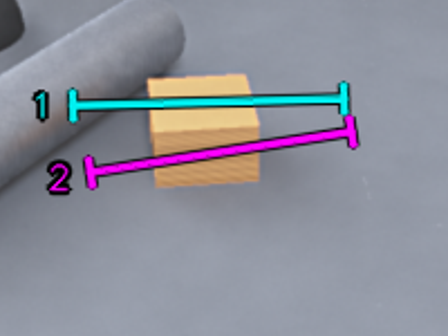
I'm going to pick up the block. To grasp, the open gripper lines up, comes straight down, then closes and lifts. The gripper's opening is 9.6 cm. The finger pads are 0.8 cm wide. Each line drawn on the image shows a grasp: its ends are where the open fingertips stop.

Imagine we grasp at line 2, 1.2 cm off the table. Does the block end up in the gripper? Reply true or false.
true
